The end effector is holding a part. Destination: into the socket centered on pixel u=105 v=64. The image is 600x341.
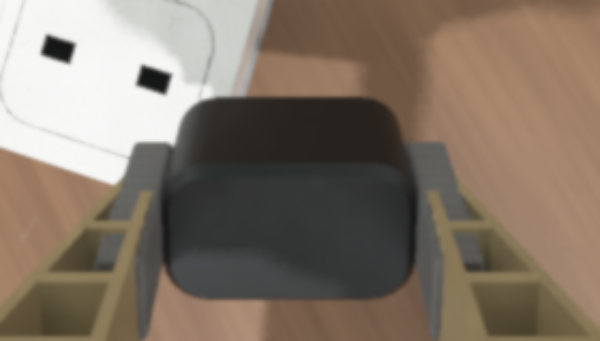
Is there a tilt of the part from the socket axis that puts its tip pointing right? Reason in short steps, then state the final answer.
Tip at (289, 105)
30 mm back along its center line: (289, 191)
If it were straight, that would be at (273, 137)
The difference has a component of 14.9 px right
At about 5.9 px/mm, that's 14.9 / 5.9 = 2.5 mm
Its rear end leans asin(2.5 / 30) = 5° that way, so its tip points left
Final answer: no
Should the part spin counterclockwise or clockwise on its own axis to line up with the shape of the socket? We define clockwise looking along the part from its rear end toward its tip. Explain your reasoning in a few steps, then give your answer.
Across its tip, its midline runs from (219, 105) to (359, 105)
Matched to the socket, that would run from (221, 88) to (356, 122)
So it's rolled about 16° counterclockwise
Final answer: clockwise
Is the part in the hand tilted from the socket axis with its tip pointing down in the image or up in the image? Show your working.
Tip at (289, 105)
30 mm back along its center line: (289, 191)
If it were straight, that would be at (273, 137)
The difference has a component of 56.4 px down in the image
At about 6.07 px/mm, that's 56.4 / 6.07 = 9.3 mm
Its rear end leans asin(9.3 / 30) = 18° that way, so its tip points up in the image
Final answer: up
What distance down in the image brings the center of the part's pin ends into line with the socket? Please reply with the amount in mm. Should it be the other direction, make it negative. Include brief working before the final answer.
Tip at (289, 105), socket at (105, 64)
Gap along the axis ≈ 6.5 mm
Pushed straight in, it lands at (292, 100)
Its miss has a component of 33.1 px down in the image
Scale that way ≈ 4.79 px/mm
Offset = 33.1 / 4.79 = 6.9 mm
Final answer: -6.9
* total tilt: 19°
